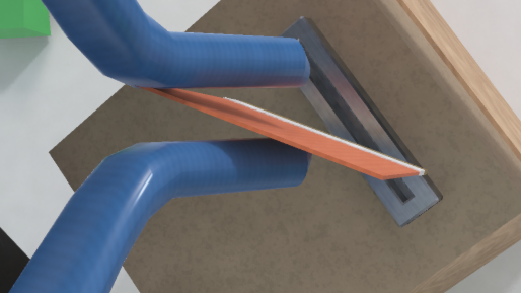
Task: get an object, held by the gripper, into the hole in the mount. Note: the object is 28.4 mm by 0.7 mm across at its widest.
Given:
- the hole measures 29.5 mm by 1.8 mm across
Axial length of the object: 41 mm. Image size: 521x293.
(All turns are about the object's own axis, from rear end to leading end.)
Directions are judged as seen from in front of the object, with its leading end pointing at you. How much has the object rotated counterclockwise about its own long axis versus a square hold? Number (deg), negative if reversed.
21

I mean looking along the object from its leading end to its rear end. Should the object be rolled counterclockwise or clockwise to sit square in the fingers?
Clockwise
